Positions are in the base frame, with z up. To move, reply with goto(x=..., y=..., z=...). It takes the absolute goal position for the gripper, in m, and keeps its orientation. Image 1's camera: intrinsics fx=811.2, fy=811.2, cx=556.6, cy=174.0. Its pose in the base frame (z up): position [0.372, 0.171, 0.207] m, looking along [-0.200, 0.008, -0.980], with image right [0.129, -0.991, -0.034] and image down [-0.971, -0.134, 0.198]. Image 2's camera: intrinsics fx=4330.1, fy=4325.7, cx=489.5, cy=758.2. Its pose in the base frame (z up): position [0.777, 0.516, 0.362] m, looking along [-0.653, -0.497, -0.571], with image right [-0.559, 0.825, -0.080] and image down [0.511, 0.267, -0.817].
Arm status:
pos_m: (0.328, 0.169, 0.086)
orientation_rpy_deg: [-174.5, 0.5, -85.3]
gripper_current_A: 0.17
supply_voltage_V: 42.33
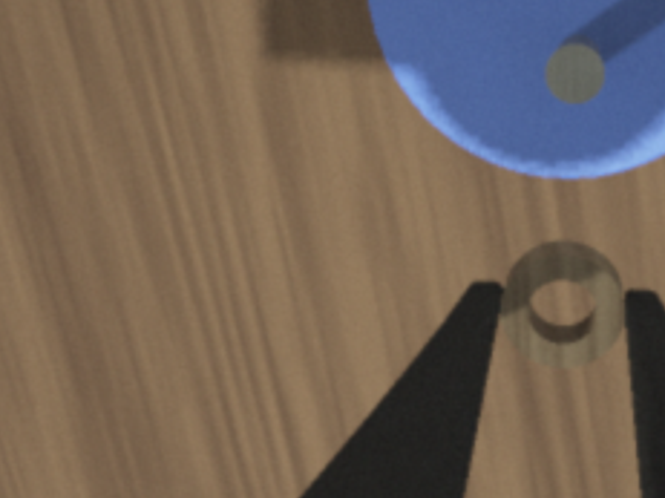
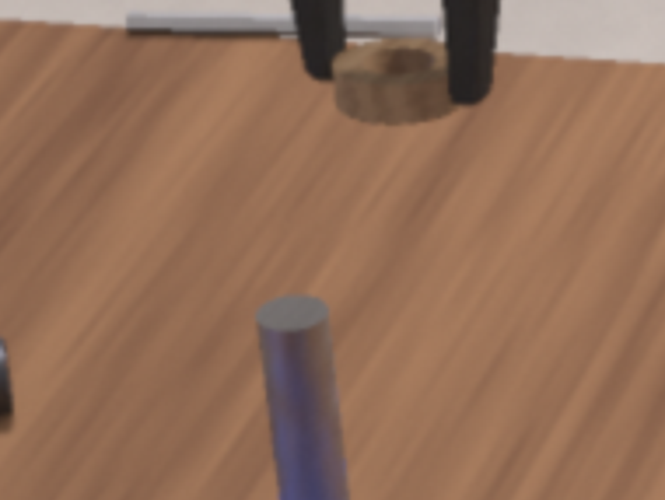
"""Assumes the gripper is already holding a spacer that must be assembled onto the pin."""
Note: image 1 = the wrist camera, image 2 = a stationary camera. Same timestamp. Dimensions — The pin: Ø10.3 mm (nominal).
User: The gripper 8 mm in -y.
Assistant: goto(x=0.328, y=0.161, z=0.086)
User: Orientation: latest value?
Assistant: [-174.5, 0.5, -85.3]
